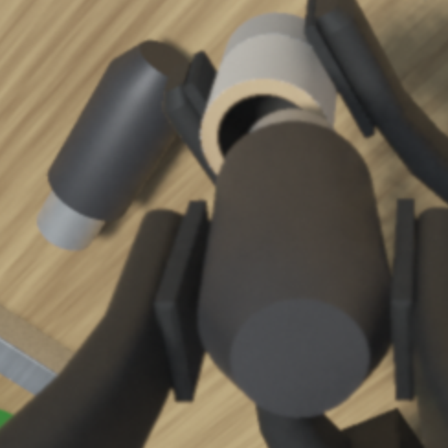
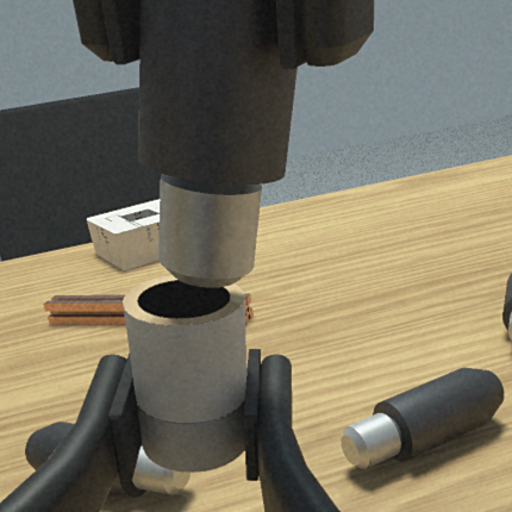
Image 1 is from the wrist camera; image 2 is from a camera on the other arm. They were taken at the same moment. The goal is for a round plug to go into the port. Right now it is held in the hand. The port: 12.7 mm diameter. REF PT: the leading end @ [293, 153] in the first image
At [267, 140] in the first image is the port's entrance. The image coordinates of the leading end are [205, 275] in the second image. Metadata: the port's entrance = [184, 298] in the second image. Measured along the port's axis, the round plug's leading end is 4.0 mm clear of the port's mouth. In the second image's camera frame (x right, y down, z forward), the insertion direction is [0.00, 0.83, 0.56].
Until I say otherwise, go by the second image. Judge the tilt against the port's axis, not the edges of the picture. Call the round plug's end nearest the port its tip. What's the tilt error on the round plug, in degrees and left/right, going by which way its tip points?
7° left
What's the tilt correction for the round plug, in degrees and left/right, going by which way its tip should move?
7° right
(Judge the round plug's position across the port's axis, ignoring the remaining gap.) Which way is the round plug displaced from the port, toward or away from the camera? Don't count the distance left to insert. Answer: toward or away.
toward
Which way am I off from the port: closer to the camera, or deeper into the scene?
Closer to the camera.
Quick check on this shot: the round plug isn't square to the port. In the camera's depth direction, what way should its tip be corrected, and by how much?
Away from the camera, 2°
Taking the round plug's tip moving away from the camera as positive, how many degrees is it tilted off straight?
-2°
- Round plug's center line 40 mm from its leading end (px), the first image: [298, 304]
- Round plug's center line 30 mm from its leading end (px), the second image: [222, 15]
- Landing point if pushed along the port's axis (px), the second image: [207, 302]
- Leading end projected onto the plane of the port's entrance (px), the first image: [295, 139]
